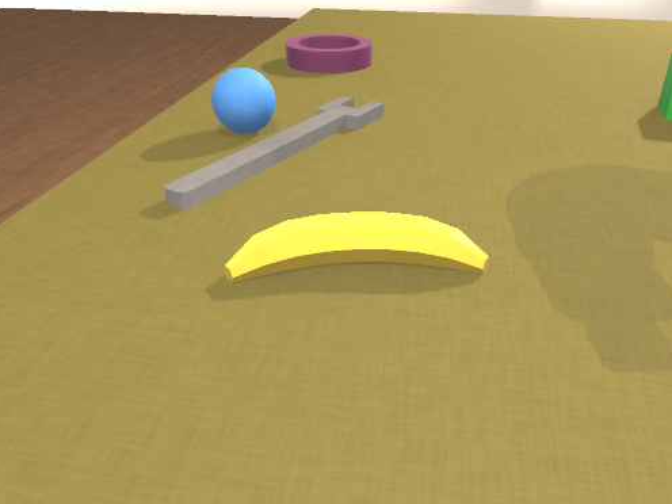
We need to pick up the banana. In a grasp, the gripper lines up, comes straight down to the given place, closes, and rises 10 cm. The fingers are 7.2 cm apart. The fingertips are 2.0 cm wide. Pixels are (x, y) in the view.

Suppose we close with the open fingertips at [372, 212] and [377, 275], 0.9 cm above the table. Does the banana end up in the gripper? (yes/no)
yes
